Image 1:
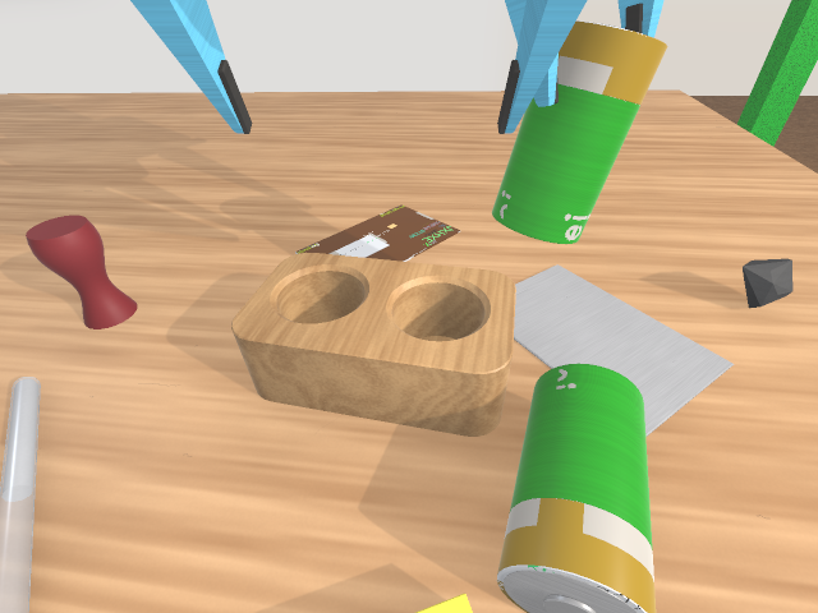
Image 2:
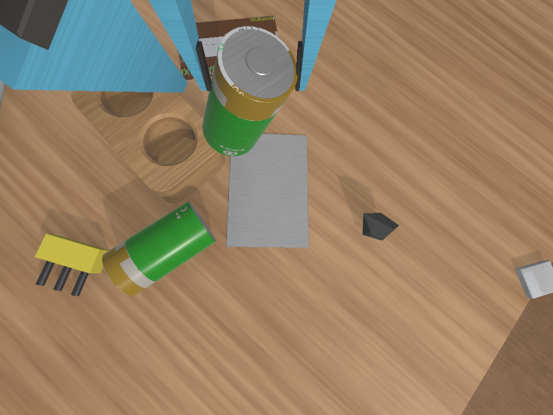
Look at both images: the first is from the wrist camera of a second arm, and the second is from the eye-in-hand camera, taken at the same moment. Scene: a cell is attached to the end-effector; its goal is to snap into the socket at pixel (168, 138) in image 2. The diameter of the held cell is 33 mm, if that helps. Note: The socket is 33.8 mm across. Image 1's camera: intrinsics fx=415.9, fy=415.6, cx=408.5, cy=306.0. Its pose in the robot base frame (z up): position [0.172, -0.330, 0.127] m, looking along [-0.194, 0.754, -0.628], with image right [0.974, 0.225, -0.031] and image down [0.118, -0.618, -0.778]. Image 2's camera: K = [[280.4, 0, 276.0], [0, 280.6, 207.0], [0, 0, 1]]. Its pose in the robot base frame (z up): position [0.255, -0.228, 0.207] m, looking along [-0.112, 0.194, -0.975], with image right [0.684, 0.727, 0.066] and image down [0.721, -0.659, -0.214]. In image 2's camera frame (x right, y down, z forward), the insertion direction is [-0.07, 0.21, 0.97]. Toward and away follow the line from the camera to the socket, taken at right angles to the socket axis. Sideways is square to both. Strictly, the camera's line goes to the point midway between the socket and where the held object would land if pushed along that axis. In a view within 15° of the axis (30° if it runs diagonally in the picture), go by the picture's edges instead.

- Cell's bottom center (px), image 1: (534, 225)
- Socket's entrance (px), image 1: (438, 305)
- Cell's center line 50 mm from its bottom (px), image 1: (593, 75)
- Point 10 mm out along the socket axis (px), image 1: (438, 282)
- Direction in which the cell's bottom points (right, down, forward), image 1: [-0.21, 0.84, 0.51]
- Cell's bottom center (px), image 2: (230, 130)
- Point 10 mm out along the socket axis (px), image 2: (163, 131)
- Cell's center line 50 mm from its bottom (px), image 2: (252, 79)
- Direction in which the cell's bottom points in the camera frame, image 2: [-0.34, 0.18, 0.92]
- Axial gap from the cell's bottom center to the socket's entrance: 20 mm
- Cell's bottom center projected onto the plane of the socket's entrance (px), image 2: (233, 144)
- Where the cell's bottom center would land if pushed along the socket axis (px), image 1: (526, 269)
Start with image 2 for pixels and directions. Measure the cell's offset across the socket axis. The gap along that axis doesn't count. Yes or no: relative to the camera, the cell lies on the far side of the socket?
No
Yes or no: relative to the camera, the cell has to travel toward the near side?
No
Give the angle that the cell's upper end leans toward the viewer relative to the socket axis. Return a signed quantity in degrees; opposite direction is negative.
8
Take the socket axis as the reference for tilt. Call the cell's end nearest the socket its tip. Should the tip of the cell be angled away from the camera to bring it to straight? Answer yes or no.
no
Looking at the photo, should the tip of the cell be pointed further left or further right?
It should be pointed further right.
